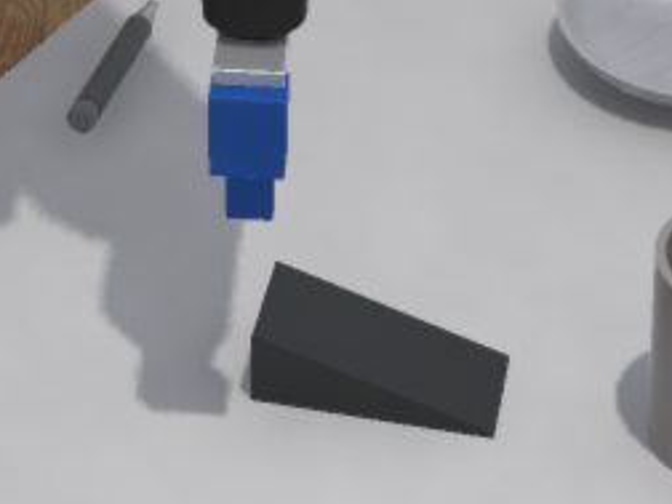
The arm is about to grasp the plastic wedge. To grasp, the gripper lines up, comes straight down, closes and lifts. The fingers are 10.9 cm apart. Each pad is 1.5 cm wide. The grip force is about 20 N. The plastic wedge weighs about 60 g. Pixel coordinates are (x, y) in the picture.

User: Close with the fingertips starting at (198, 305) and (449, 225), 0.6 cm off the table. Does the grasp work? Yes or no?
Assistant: No
